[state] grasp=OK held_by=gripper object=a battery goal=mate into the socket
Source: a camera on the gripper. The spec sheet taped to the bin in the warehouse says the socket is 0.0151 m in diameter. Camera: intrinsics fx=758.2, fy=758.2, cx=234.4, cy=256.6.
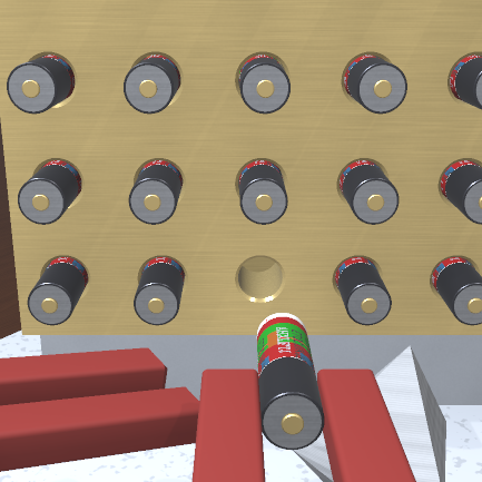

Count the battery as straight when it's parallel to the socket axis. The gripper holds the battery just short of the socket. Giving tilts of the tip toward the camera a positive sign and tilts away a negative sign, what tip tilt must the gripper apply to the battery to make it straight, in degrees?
+3°
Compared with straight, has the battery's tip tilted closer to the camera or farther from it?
Farther from the camera.
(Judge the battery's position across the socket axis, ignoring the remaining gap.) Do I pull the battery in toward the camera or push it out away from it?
Pull it in toward the camera, 1.4 mm.
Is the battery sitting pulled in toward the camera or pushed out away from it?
Pushed out away from the camera, 1.4 mm.
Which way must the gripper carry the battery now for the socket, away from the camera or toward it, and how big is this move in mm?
Toward the camera, 1.4 mm.
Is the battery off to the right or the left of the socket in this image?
The right
